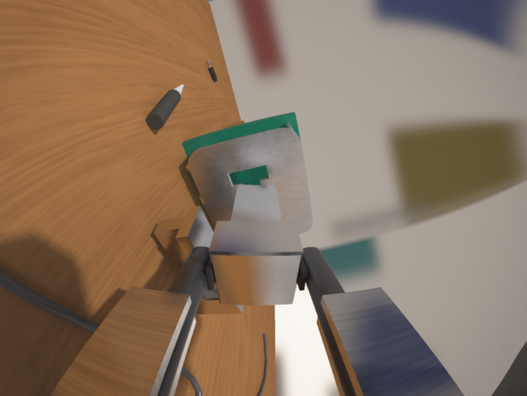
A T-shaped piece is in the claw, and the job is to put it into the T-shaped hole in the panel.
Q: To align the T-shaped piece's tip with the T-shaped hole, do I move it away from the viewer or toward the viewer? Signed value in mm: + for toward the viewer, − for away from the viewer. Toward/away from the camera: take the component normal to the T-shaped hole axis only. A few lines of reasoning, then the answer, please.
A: Tip at [256, 201], T-shaped hole at [251, 186]
Gap along the axis ≈ 16.9 mm
Pushed straight in, it lands at [257, 189]
Its miss has a component of 2.7 px away from the viewer
Scale that way ≈ 1.13 px/mm
Offset = 2.7 / 1.13 = 2.4 mm
So: 2.4
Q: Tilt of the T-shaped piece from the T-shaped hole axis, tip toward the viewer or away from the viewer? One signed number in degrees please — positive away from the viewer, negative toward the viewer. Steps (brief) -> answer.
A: If it were straight, the T-shaped piece would be seen about 34° from end-on
It's seen about 29° from end-on
Its back end leans 34 - 29 = 5° toward the viewer, so its tip points away from the viewer
So: 5
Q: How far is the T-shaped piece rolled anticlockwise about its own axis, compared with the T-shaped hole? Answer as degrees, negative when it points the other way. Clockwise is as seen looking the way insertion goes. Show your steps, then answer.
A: Across its tip, its midline runs from [238, 201] to [274, 201]
Matched to the T-shaped hole, that would run from [239, 205] to [274, 197]
So it's rolled about 15° clockwise
So: -15
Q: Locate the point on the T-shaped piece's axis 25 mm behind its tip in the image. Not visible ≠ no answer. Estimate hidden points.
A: [256, 221]
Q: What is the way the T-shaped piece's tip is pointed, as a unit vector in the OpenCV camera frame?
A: [-0.02, -0.47, 0.88]
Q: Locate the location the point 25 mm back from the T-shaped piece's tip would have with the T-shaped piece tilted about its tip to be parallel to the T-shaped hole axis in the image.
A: [255, 224]
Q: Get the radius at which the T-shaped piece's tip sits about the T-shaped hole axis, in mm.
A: 5.0
